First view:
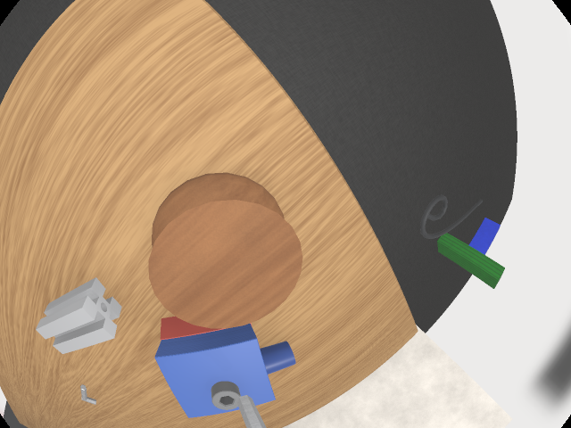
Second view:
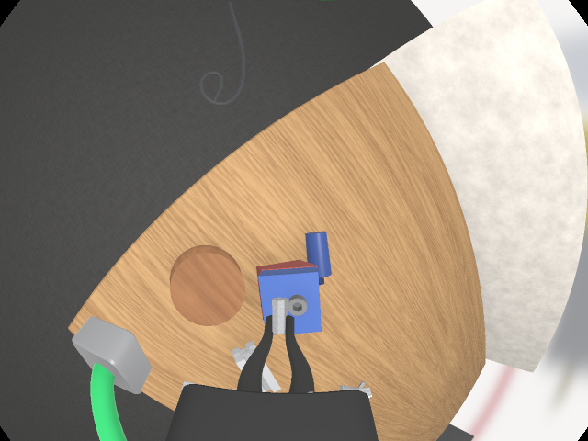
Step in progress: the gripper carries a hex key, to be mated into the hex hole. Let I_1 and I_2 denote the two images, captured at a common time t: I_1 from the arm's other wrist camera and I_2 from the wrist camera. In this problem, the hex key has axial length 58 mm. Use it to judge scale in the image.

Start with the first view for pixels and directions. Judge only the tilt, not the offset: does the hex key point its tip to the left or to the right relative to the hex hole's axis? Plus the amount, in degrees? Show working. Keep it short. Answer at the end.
Tip at (244, 399)
20 mm back along its center line: (254, 423)
If it were straight, that would be at (251, 424)
The difference has a component of 2.9 px to the right
At about 2.05 px/mm, that's 2.9 / 2.05 = 1.4 mm
Its rear end leans asin(1.4 / 20) = 4° that way, so its tip points to the left
Answer: left, 4°
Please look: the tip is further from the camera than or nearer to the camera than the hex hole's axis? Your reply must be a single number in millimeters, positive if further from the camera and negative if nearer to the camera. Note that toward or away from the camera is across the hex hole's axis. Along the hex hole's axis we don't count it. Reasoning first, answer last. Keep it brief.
The first view: tip at (244, 399), hex hole at (226, 401)
The second view: tip at (284, 301), hex hole at (297, 307)
Let g be the gap along the axis, d the offset away from the first view's camera, and s the offset to the right in the first view
s ≈ 10.2 mm
In the first view it looks 0.1 mm out along the axis: 0.71 g + 0.71 d - 0.03 s = 0.1
In the second view it looks -10.9 mm across the axis (right is positive): 1.0 d + 0.07 s = -10.9
Solving: g = 12.2 mm, d = -11.6 mm
Answer: -11.6
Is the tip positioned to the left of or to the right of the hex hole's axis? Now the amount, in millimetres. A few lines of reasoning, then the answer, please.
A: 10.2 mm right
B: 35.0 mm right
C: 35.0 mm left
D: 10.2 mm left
Tip at (244, 399), hex hole at (226, 401)
Gap along the axis ≈ 12.3 mm
Pushed straight in, it lands at (240, 386)
Its miss has a component of 16.6 px to the right
Scale that way ≈ 1.62 px/mm
Offset = 16.6 / 1.62 = 10.2 mm
Answer: A
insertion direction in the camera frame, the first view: [-0.33, 0.04, 0.94]
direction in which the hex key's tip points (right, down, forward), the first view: [-0.39, 0.07, 0.92]
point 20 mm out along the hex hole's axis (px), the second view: (297, 316)
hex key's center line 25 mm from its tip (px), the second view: (282, 311)
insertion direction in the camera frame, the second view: [0.01, -0.04, 1.00]
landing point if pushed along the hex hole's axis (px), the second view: (285, 296)
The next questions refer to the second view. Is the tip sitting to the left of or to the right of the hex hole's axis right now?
left
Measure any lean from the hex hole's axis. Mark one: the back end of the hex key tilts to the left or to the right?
left
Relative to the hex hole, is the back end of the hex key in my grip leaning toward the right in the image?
No
